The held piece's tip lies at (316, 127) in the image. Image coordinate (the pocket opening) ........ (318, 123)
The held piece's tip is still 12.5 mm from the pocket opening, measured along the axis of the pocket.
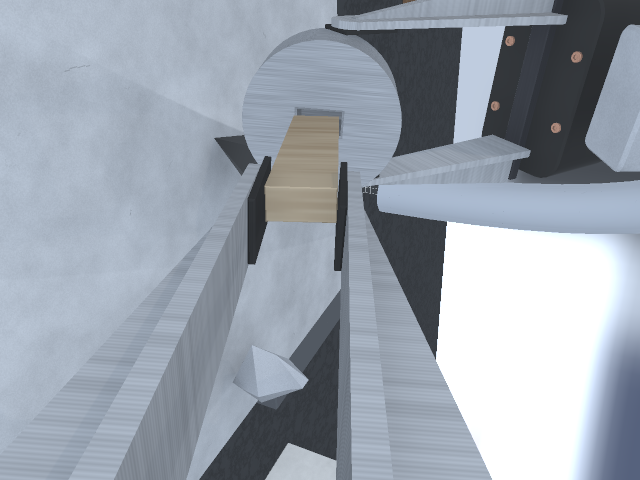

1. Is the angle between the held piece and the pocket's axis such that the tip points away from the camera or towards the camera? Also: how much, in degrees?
6 degrees away
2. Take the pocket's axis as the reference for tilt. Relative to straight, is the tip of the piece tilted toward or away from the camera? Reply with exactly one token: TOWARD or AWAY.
AWAY
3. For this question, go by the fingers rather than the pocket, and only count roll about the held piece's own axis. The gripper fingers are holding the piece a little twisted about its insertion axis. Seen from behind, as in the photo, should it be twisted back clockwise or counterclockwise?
Clockwise
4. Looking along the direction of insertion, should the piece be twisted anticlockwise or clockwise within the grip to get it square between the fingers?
clockwise
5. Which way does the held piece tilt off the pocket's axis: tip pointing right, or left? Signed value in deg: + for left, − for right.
0
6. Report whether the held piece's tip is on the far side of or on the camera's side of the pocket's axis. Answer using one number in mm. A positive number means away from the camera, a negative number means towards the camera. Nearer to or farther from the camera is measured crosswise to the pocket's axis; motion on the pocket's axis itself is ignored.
-2.5
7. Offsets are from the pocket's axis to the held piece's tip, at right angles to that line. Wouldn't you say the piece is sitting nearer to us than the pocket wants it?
Yes
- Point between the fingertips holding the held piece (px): (304, 188)
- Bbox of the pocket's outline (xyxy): [296, 109, 342, 136]
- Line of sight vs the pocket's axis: 18 degrees
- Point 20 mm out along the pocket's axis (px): (314, 142)
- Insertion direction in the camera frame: [0.06, -0.51, 0.86]
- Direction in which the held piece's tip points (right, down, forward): [0.03, -0.41, 0.91]
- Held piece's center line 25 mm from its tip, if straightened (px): (310, 154)
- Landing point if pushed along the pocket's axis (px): (318, 116)
